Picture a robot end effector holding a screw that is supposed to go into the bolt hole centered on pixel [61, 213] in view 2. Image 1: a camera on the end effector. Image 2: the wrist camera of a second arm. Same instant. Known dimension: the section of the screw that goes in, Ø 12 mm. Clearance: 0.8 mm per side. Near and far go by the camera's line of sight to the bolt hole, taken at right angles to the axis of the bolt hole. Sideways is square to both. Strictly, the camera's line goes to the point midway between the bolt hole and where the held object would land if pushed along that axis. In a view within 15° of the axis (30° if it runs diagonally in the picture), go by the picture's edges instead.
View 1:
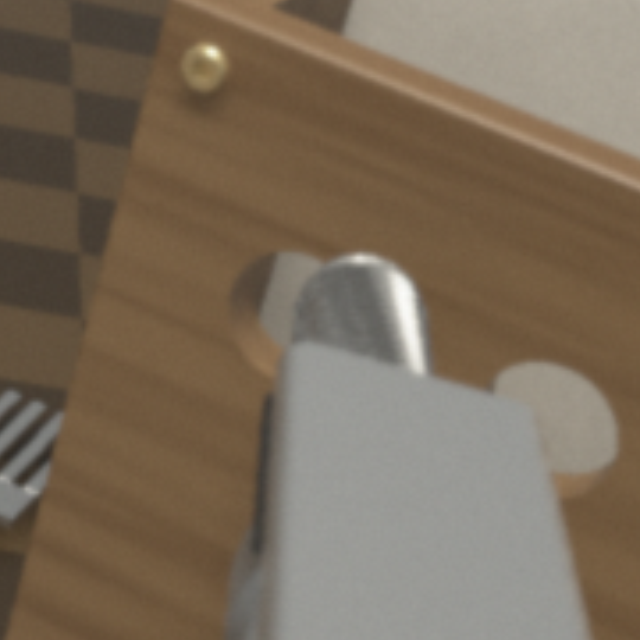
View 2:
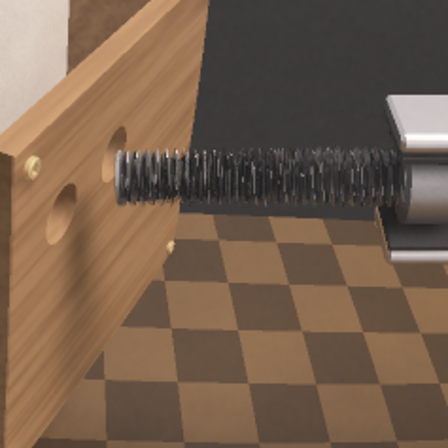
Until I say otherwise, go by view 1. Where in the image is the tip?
[359, 316]
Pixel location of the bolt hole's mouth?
[293, 319]
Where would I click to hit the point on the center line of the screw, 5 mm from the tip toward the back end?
[359, 334]
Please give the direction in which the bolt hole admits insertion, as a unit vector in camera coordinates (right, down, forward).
[0.41, -0.35, 0.84]
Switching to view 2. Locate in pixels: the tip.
[117, 178]
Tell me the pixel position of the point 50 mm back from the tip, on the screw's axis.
[358, 176]
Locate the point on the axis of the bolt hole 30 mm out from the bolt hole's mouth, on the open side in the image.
[194, 264]
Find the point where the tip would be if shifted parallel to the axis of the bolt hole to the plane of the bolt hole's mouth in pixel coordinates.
[81, 165]
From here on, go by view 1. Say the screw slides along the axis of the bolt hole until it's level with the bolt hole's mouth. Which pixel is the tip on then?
[391, 284]
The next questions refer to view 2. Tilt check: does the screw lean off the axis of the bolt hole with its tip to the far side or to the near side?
Near side
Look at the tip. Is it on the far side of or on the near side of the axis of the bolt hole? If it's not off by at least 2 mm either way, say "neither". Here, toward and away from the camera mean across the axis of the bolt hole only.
neither
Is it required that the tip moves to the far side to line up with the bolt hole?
No
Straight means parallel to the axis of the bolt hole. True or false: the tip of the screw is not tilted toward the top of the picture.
True
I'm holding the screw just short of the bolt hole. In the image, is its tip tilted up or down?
Down
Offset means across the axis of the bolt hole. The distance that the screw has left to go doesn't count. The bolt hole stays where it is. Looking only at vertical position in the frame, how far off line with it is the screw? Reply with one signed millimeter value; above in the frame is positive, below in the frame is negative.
+10.8 mm
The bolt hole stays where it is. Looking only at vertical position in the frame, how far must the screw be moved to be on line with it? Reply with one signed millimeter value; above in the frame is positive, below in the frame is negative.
-10.8 mm
